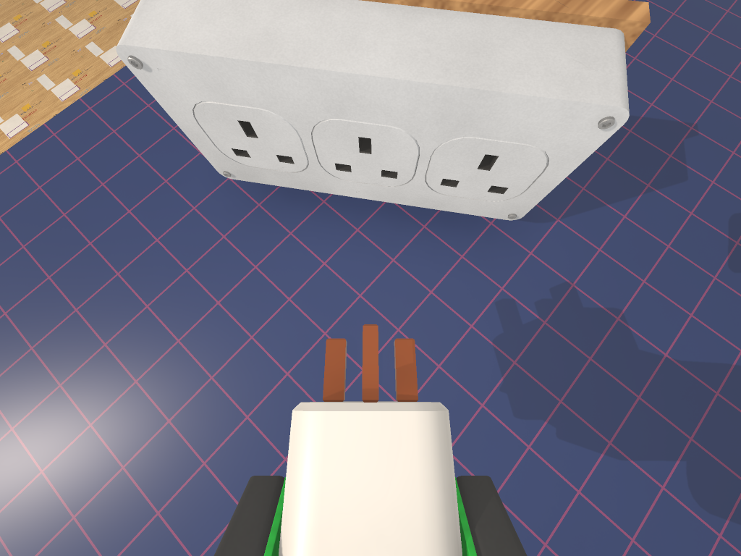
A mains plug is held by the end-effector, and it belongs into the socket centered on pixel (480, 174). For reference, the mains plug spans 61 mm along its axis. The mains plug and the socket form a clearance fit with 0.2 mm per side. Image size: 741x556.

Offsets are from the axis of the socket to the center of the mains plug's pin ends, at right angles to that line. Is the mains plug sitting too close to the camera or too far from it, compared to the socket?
Too close
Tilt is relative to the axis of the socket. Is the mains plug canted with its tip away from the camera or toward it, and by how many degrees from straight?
Tip away from the camera, 7°
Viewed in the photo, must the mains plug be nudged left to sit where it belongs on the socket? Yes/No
No
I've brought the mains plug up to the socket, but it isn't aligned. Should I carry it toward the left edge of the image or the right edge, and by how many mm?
The right edge, 31 mm
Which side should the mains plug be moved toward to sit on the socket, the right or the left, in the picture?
right
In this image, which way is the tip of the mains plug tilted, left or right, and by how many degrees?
Left, 11 degrees
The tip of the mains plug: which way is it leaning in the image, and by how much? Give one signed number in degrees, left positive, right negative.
11°
